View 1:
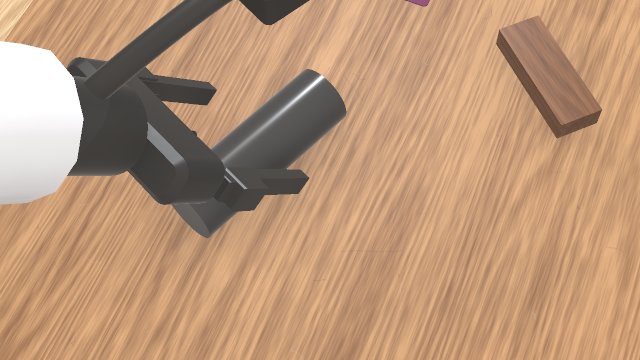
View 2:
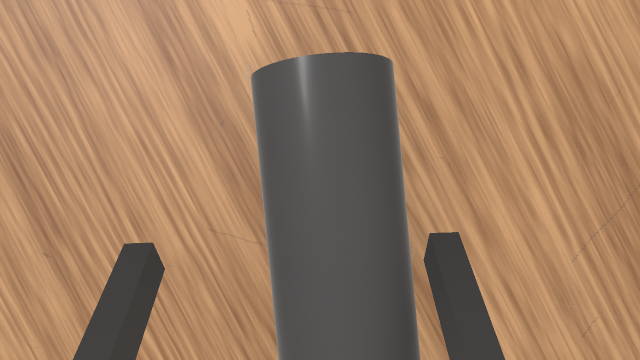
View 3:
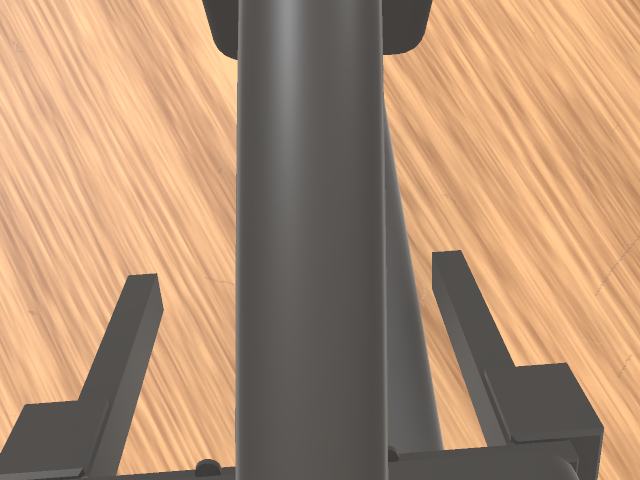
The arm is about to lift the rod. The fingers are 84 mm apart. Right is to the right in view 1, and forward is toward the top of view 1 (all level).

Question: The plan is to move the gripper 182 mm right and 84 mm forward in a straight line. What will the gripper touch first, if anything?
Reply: The wooden block
